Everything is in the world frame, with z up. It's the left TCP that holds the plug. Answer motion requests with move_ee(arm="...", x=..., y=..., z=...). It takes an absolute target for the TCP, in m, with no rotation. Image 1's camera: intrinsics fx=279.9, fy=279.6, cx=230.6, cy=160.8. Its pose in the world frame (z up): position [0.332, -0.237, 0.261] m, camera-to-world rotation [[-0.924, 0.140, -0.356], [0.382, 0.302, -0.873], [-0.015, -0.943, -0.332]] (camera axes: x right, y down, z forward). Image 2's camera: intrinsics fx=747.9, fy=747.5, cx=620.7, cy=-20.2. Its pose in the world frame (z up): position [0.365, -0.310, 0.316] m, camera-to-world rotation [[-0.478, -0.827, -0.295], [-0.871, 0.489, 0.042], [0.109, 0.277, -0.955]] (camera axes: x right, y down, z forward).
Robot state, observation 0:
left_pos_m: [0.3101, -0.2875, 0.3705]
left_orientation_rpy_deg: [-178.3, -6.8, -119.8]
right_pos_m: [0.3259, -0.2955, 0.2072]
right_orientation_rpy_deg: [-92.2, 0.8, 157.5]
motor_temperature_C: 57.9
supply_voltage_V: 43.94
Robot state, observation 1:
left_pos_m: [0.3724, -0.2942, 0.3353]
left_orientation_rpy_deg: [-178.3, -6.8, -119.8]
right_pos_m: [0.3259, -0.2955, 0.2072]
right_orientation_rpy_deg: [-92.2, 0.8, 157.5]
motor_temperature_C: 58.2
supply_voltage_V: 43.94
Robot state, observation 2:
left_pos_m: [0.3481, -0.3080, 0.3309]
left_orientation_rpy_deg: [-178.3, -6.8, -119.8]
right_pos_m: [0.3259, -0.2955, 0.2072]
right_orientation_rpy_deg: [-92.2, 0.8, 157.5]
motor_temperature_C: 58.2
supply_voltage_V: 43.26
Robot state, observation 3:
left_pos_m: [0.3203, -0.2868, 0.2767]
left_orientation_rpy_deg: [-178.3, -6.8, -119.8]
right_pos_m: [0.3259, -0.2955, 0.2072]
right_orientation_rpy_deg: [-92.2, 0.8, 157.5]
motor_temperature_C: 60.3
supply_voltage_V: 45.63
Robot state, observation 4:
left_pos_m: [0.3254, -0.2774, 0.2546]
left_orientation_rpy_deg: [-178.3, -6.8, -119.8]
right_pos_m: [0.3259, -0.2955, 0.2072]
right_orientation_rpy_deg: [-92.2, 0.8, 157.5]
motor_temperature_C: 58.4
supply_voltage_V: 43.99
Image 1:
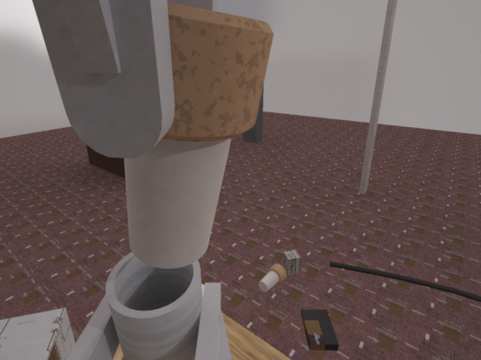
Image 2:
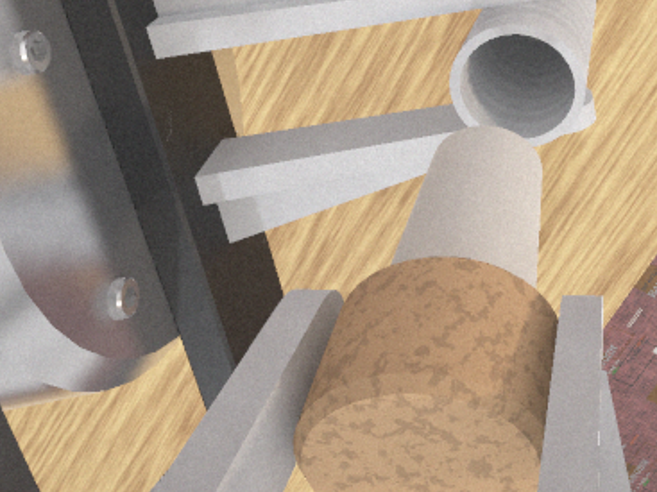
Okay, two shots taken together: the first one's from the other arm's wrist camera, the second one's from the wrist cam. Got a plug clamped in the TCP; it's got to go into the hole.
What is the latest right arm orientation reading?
[-92.2, 0.8, 157.5]
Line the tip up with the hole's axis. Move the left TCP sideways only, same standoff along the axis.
move_ee(arm="left", x=0.3289, y=-0.2818, z=0.2550)
